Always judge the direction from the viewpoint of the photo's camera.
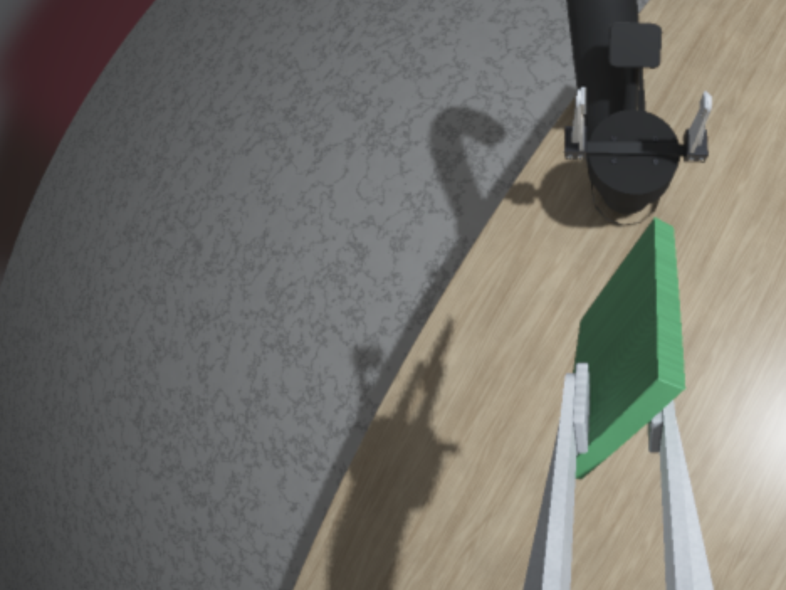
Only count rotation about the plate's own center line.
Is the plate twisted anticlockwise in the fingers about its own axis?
no

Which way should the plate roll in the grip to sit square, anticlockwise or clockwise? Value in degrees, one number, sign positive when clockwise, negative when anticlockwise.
-29
